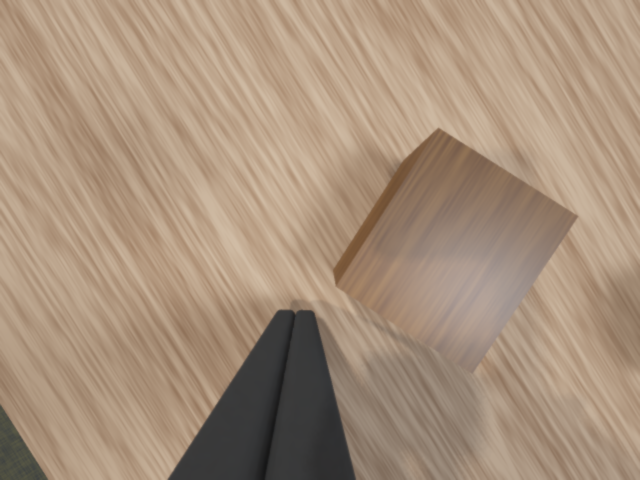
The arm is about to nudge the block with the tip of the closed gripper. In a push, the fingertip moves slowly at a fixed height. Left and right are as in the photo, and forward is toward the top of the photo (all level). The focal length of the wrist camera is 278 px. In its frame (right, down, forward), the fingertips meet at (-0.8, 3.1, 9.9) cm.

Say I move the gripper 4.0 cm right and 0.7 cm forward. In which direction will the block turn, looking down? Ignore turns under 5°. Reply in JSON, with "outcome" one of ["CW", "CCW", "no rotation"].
{"outcome": "CCW"}

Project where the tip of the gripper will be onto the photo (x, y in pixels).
(408, 308)

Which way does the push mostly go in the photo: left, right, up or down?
right

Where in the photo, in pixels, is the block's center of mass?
(431, 248)
